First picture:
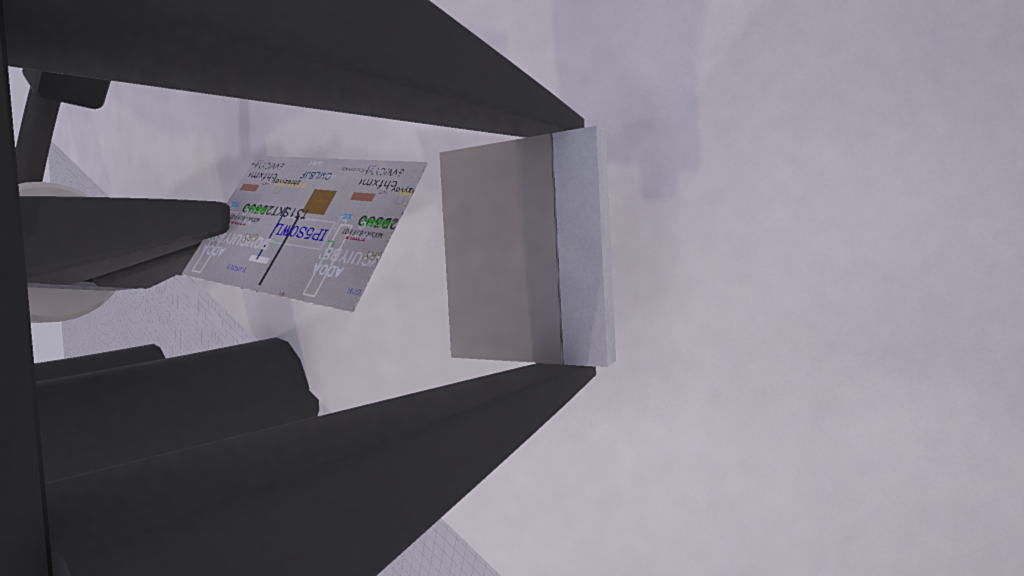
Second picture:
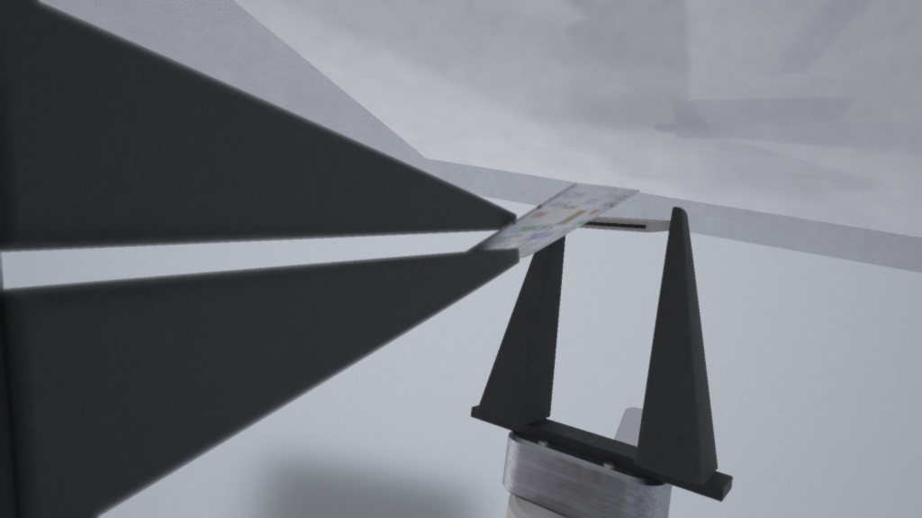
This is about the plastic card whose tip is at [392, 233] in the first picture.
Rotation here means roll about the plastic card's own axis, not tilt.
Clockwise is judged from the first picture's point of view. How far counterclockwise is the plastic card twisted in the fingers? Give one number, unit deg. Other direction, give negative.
-26

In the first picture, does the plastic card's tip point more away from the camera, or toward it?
toward

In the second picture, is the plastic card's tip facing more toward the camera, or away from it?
away

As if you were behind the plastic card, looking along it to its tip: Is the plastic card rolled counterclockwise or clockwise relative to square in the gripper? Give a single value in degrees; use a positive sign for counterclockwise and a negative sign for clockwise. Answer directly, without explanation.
26
